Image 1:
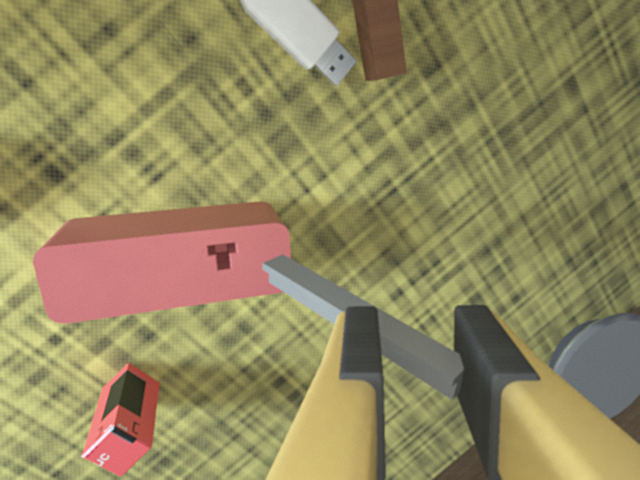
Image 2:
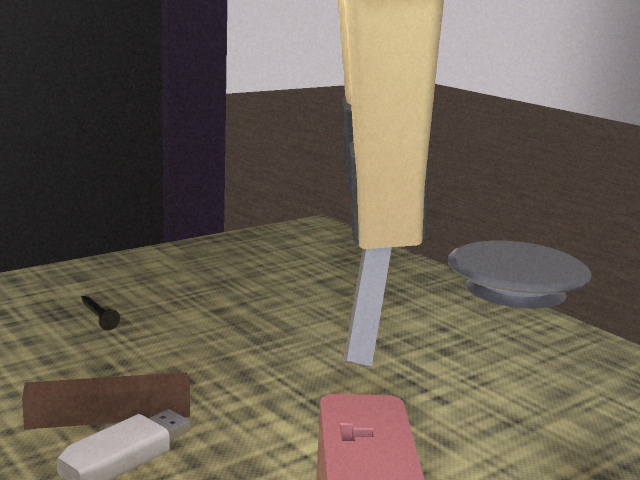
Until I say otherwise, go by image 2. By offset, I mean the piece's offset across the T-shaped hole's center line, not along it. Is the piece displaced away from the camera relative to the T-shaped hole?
Yes

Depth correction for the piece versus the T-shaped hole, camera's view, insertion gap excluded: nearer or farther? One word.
nearer

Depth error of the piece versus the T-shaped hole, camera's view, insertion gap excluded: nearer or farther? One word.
farther

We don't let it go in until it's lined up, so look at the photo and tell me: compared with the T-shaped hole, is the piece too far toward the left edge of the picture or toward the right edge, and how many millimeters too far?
Toward the left edge, 1.3 mm

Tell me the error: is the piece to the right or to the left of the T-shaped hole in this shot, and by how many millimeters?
To the left, 1.3 millimeters

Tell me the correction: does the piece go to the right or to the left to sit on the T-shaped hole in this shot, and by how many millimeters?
To the right, 1.3 millimeters

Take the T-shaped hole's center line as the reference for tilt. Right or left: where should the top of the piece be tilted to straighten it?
left

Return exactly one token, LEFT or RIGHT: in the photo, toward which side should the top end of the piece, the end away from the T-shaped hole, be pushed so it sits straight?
LEFT

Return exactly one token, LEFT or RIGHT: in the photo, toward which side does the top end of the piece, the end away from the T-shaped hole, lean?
RIGHT

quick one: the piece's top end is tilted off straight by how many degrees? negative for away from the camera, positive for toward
-32°

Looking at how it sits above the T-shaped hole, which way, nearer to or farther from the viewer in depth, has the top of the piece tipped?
Away from the viewer
